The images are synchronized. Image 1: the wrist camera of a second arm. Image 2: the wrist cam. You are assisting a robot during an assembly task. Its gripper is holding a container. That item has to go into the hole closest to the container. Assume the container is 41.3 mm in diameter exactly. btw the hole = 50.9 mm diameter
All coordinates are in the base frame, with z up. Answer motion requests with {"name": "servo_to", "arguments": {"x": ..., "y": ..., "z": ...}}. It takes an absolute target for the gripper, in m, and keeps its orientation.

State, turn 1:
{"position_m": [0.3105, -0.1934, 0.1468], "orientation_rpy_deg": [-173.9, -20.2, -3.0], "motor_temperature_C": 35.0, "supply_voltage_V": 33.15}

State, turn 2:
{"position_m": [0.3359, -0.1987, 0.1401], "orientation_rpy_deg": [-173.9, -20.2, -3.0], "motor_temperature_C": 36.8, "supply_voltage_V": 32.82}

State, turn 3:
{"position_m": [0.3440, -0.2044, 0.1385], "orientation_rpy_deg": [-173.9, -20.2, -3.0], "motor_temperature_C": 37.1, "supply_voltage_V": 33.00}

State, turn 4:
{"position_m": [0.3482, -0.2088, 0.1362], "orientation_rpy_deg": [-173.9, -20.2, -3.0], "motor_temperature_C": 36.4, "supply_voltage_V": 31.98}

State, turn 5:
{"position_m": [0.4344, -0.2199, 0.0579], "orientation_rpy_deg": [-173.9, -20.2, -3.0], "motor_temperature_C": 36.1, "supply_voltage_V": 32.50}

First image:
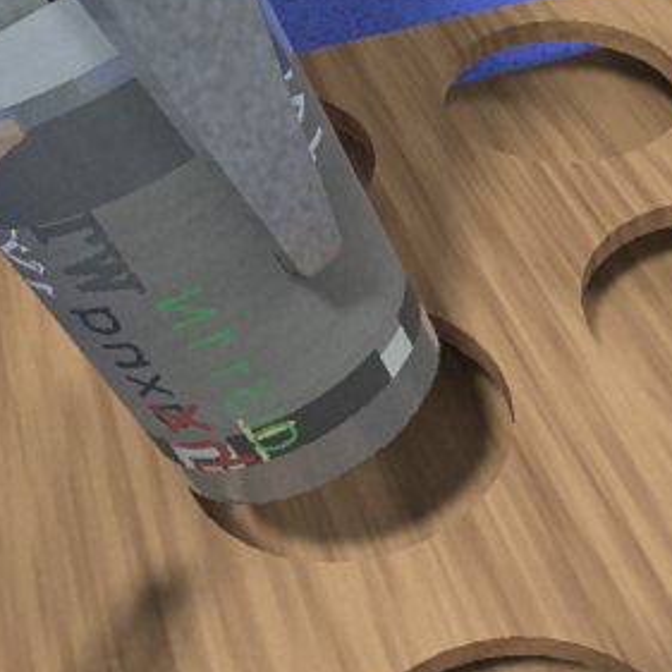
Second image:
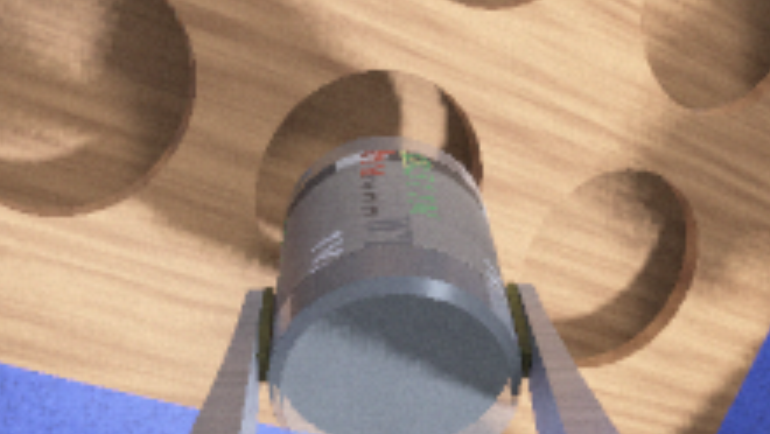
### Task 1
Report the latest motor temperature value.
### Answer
36.1 C
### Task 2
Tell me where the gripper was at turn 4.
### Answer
[0.3482, -0.2088, 0.1362]
